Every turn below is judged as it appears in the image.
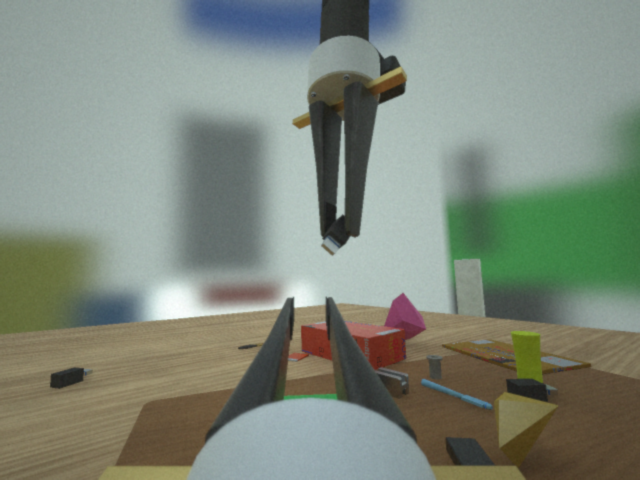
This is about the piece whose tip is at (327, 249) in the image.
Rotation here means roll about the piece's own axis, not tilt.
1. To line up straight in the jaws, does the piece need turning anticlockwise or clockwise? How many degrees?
clockwise, 27.4°
